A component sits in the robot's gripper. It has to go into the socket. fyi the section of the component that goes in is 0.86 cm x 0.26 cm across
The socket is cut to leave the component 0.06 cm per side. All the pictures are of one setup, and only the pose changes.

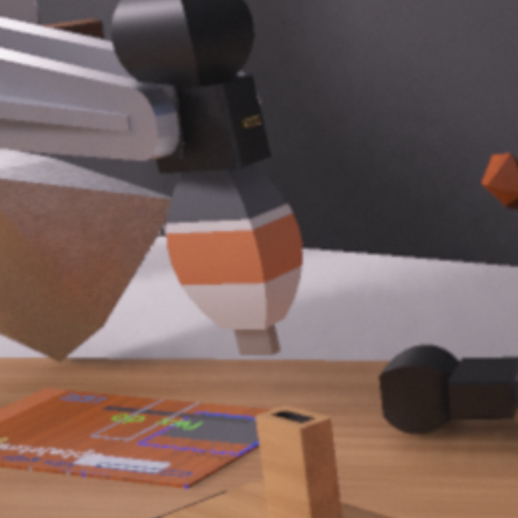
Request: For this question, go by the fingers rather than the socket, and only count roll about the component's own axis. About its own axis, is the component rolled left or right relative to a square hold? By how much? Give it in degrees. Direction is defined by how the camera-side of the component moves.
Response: 13° right
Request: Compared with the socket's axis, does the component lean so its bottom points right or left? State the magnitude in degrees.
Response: 6° right
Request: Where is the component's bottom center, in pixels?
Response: (260, 353)
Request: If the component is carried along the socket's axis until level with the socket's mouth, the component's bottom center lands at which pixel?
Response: (266, 403)

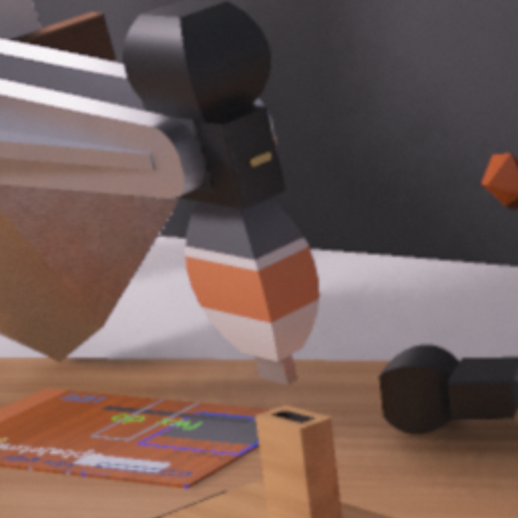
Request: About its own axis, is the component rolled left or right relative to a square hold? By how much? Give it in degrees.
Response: 0°
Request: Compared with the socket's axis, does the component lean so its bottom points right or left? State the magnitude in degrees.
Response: 7° right
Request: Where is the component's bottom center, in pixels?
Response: (279, 379)
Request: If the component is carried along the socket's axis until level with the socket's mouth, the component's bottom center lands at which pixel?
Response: (284, 417)

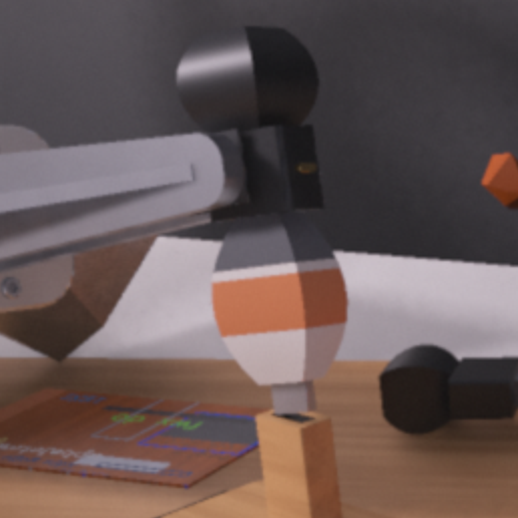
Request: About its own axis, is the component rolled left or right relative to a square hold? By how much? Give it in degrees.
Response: 6° right
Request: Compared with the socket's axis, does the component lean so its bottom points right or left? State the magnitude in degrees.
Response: 1° right
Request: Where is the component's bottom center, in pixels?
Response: (296, 412)
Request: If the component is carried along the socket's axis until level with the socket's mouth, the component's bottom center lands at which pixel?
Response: (297, 423)

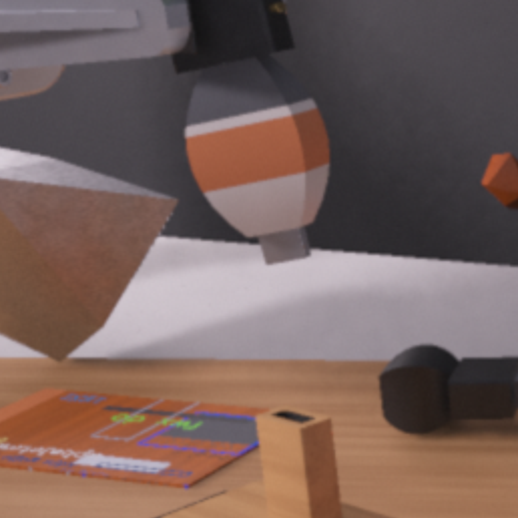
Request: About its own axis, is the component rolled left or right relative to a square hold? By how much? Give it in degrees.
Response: 28° right
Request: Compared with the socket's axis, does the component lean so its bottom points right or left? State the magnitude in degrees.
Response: 8° right
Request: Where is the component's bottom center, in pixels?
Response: (288, 260)
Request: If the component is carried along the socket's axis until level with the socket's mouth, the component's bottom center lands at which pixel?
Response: (307, 411)
